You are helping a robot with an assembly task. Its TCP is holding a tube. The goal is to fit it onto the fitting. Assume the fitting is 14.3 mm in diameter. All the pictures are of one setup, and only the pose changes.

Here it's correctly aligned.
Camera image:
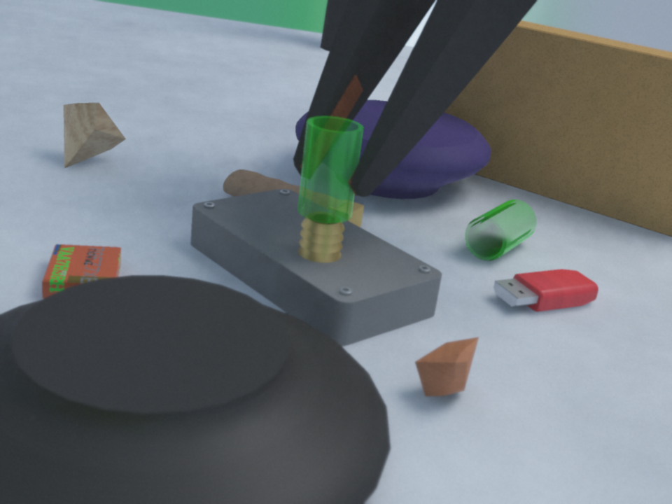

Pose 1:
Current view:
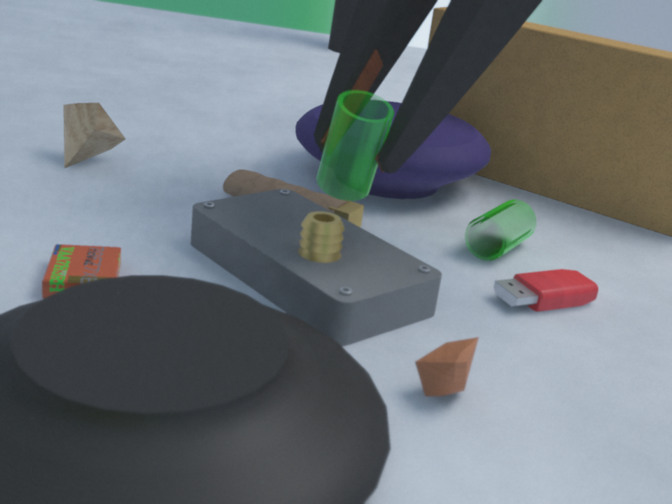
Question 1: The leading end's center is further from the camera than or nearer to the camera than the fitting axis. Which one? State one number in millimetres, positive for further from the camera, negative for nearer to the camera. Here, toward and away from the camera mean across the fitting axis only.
2.9
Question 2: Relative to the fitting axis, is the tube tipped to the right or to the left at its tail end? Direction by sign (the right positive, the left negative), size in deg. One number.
7
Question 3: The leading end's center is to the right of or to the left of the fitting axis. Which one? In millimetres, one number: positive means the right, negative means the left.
4.8
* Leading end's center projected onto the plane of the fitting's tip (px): [338, 216]

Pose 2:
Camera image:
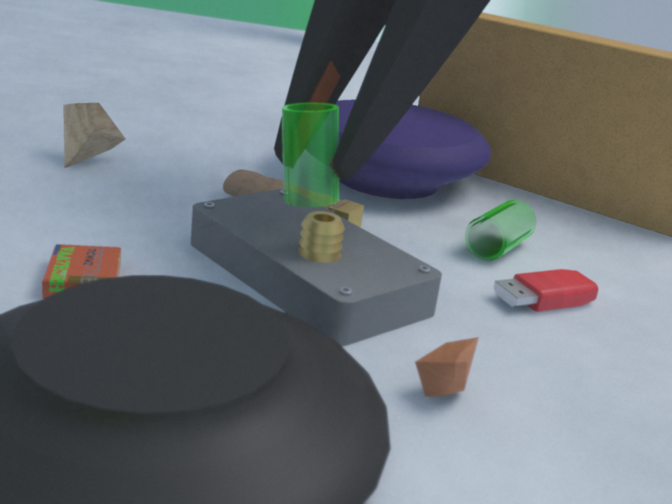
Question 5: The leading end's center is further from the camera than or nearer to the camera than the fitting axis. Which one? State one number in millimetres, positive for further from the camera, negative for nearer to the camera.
-2.2
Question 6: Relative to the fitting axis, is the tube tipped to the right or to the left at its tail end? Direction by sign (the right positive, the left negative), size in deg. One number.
-7
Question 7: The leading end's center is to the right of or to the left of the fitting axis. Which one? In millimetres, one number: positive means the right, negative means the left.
-4.7
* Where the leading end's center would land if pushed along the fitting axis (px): [309, 218]

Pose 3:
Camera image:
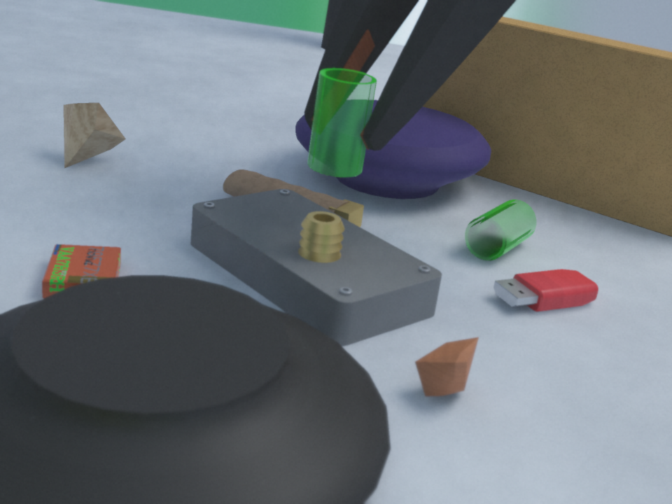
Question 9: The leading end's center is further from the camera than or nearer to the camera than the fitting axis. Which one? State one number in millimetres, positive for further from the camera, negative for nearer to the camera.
2.3
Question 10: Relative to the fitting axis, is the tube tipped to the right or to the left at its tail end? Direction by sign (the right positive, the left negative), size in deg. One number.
2
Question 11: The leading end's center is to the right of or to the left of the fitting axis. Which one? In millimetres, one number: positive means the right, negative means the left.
1.4
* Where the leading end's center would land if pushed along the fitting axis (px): [328, 215]
